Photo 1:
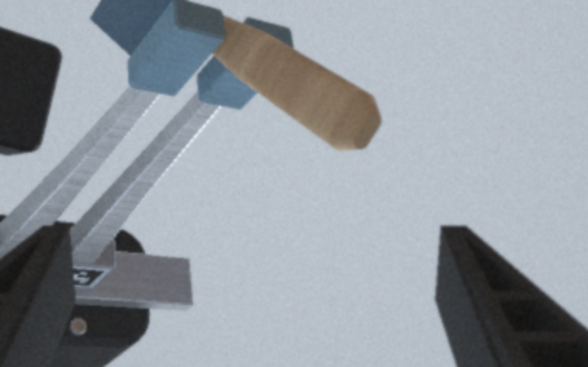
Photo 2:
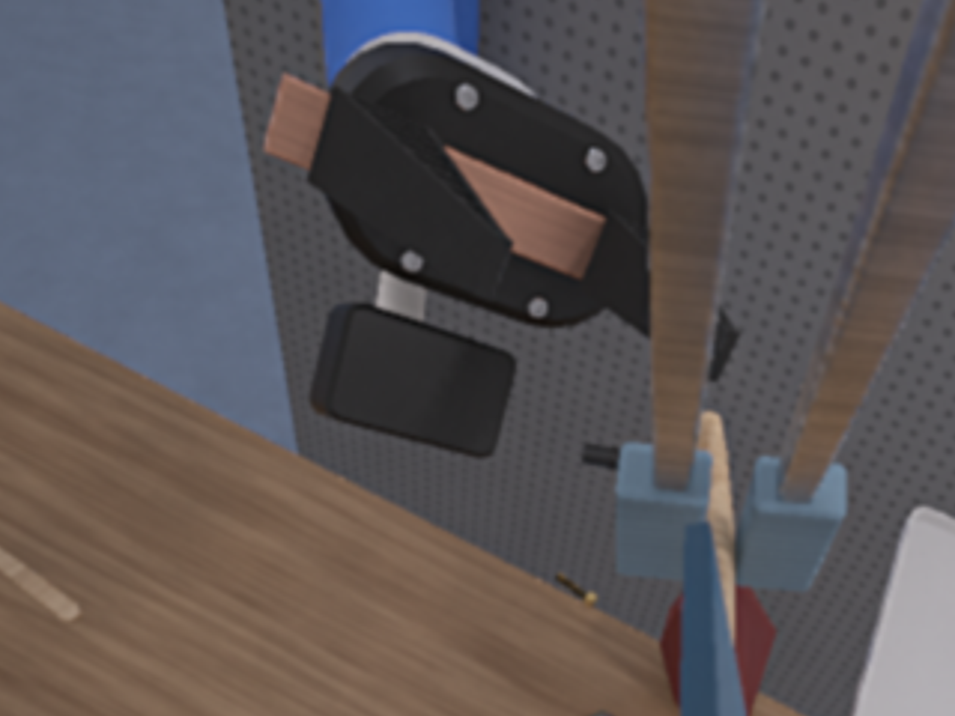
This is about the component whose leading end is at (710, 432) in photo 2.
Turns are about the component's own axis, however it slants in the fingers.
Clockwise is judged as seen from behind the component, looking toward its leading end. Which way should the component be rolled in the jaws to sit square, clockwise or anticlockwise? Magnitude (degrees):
Clockwise, 16 degrees

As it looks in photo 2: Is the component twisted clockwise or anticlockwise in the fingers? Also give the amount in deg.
Anticlockwise, 16 degrees
